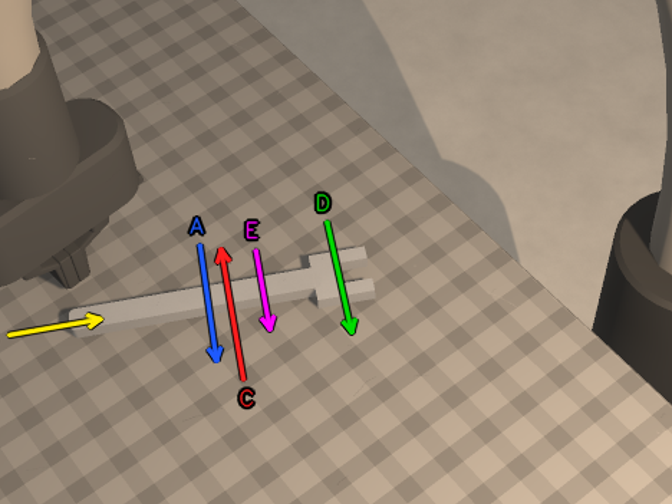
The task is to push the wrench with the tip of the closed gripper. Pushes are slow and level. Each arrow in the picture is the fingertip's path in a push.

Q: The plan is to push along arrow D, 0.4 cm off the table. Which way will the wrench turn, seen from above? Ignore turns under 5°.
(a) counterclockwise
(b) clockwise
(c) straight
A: b
